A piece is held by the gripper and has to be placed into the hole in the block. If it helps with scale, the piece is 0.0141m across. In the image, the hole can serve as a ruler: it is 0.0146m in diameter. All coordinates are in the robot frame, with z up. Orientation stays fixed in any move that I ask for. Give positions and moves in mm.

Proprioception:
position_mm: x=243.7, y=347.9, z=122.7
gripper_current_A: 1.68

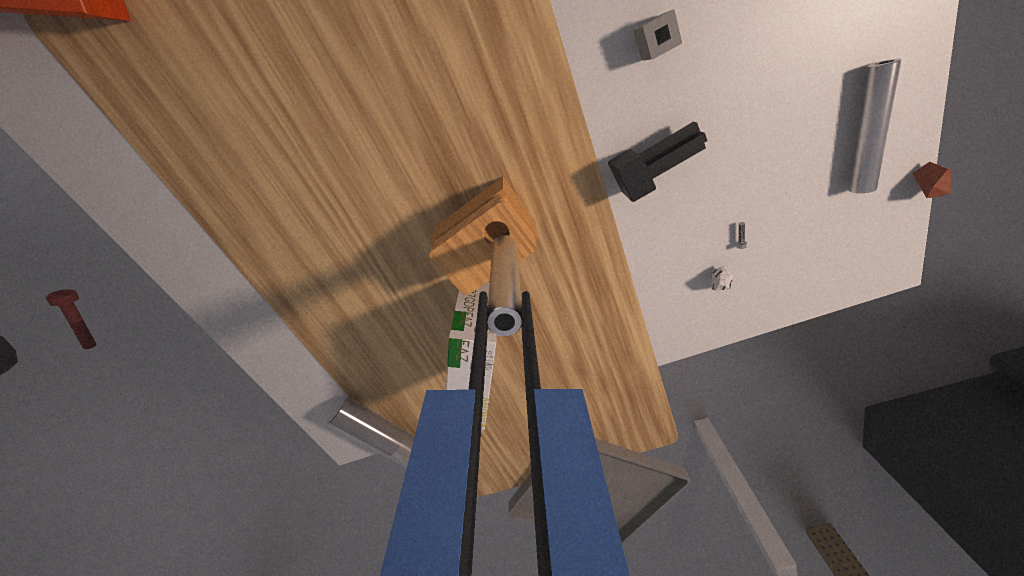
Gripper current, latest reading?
1.68 A
